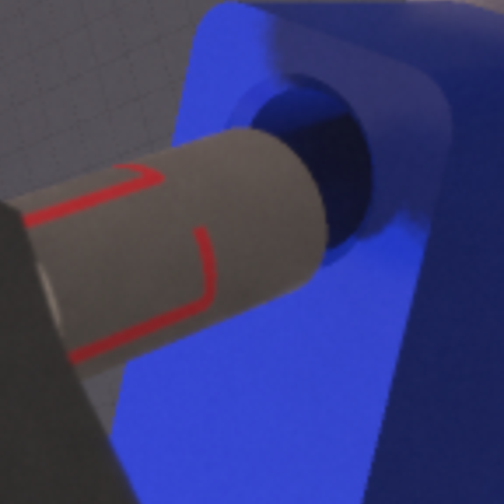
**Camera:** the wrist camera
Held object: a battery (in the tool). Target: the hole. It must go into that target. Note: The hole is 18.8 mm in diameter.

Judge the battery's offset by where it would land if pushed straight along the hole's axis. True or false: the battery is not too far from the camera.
True
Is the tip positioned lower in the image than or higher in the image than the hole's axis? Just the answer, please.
lower
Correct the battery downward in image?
No
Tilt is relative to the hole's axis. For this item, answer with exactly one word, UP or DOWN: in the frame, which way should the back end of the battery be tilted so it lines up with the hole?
UP
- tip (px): (258, 210)
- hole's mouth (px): (293, 171)
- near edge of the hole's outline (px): (360, 163)
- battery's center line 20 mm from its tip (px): (127, 258)
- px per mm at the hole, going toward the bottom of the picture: 8.8
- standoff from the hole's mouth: 12.0 mm
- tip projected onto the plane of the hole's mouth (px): (331, 202)
